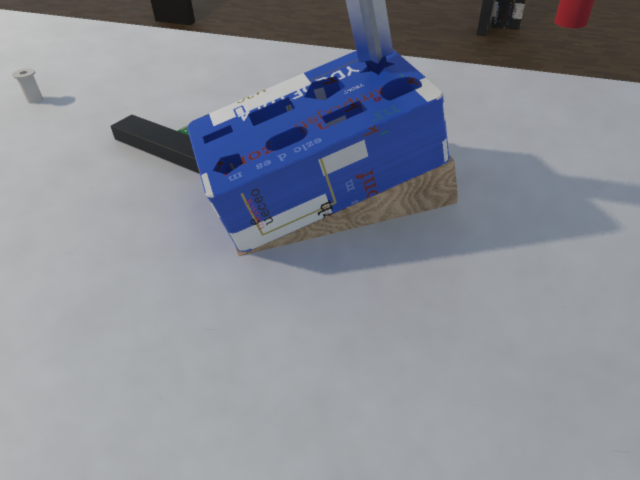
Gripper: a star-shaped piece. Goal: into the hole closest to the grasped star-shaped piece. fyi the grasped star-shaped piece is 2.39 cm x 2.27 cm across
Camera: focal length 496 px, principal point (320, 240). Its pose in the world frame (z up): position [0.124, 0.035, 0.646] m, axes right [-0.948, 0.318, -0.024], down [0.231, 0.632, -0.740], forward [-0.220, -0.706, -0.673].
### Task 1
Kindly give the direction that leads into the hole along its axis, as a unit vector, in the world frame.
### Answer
[-0.25, 0.00, -0.97]

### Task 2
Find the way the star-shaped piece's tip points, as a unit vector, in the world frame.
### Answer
[-0.25, -0.03, -0.97]

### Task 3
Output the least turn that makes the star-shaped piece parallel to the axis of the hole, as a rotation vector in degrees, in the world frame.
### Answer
[2, 0, 0]

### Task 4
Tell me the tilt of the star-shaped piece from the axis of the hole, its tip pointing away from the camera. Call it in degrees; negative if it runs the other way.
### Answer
2
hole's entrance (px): (376, 65)
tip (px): (375, 56)
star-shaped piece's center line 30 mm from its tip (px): (367, 13)
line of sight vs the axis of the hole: 62°
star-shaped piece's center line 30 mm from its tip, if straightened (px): (367, 13)
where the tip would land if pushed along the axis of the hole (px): (377, 65)
